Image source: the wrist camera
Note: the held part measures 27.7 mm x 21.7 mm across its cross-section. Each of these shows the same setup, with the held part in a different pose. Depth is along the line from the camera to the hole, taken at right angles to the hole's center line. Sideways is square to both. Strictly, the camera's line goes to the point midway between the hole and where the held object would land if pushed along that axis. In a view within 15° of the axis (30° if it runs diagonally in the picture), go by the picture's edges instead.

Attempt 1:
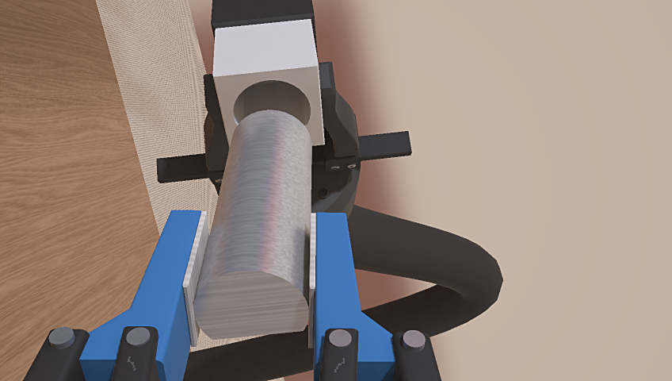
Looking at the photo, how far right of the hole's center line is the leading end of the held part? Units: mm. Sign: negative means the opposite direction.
-1

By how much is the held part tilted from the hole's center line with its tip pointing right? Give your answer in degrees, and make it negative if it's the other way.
+5

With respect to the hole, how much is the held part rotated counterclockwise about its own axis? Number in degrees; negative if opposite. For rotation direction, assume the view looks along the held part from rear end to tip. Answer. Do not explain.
+3
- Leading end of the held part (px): (271, 145)
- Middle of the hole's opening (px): (272, 112)

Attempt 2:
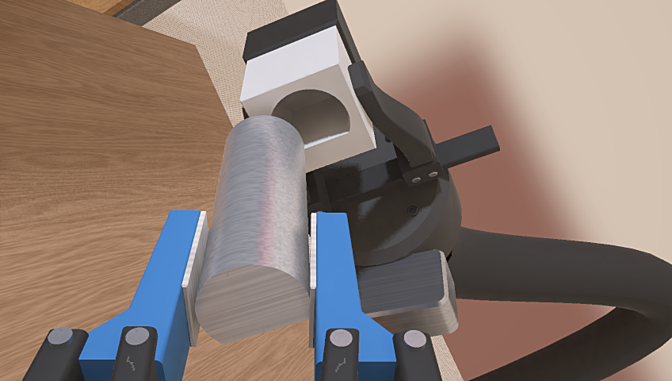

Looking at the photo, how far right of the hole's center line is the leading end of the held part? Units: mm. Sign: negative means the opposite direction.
-15

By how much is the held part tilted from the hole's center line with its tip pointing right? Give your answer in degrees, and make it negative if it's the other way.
-1

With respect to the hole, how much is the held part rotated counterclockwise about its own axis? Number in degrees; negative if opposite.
-3
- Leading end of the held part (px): (264, 151)
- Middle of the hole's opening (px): (310, 125)

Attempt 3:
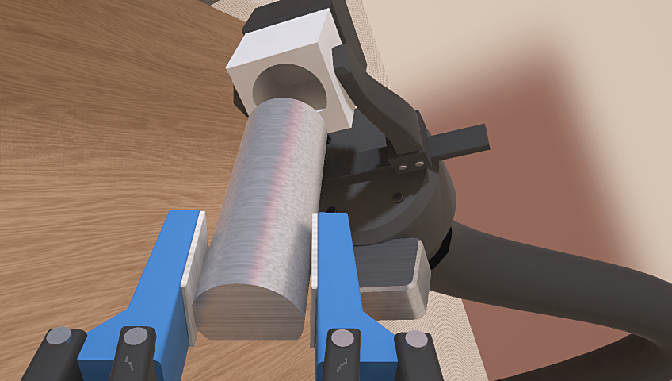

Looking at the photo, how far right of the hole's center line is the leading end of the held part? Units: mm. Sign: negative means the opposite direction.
+3

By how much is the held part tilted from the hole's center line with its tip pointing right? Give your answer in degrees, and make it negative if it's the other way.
-4

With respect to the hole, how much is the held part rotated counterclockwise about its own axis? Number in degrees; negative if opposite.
-15
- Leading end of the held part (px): (286, 132)
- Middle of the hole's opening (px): (289, 98)

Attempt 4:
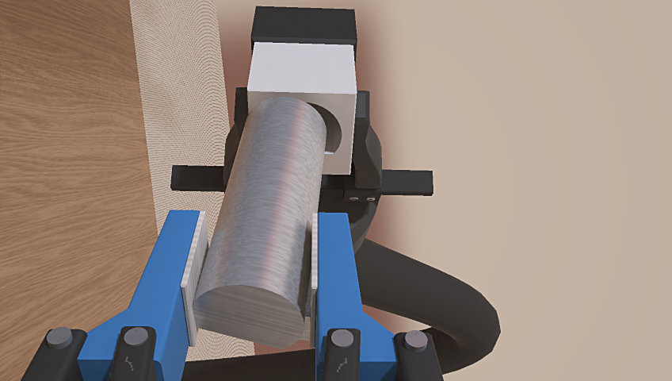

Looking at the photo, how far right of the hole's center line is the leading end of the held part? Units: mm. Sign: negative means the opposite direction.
-5

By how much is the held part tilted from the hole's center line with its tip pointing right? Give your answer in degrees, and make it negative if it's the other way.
+4

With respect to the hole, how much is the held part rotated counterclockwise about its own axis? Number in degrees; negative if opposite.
-18
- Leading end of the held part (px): (286, 131)
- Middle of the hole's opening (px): (301, 135)

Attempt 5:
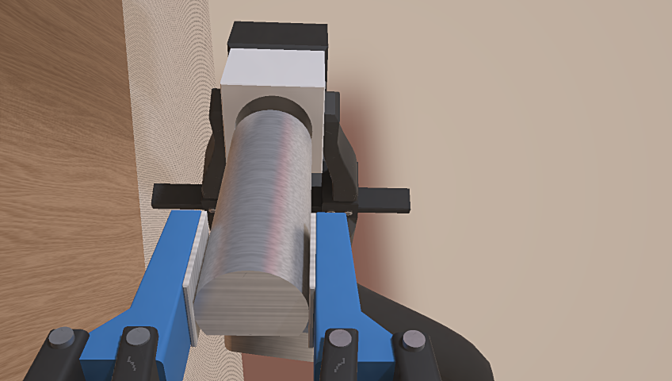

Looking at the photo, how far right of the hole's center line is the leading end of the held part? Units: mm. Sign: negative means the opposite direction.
0

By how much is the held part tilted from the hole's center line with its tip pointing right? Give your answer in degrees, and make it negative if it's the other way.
0

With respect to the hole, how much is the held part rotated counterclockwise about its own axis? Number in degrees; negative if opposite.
0
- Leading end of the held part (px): (271, 145)
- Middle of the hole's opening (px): (273, 130)

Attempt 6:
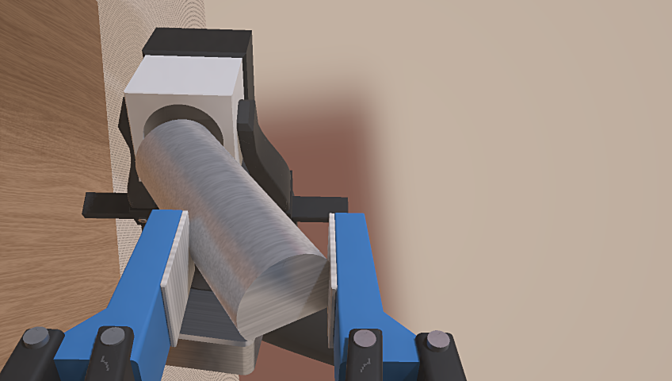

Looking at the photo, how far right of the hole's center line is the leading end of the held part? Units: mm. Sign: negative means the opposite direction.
0

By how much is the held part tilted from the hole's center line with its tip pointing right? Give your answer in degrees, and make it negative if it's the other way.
-28

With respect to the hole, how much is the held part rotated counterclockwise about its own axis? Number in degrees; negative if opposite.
0
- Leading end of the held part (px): (176, 157)
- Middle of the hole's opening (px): (183, 140)

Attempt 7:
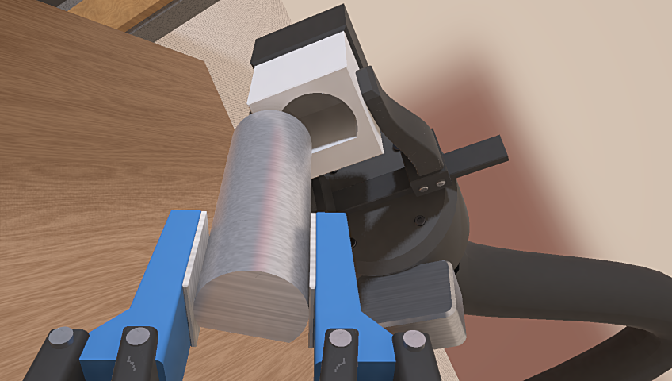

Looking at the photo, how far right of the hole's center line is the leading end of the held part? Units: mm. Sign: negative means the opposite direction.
-15

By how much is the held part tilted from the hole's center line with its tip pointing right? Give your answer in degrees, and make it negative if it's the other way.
0

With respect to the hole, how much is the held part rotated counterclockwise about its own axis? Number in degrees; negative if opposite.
-38
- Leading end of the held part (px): (271, 145)
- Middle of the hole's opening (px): (317, 129)

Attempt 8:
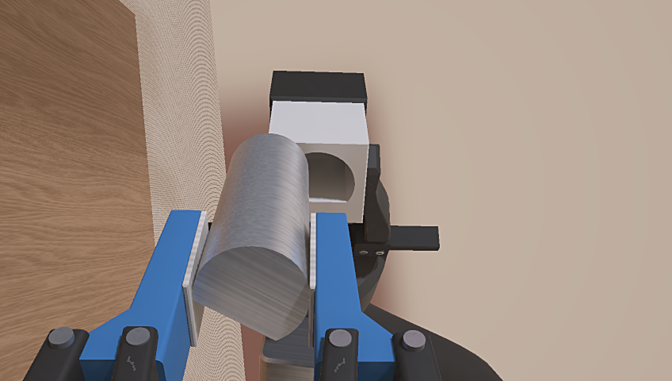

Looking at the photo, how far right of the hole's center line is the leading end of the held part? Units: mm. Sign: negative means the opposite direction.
-18

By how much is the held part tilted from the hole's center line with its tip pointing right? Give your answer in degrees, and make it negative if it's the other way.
0

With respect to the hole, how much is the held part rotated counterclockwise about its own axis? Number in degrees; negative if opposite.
-32
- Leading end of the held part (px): (269, 170)
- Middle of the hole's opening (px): (317, 184)
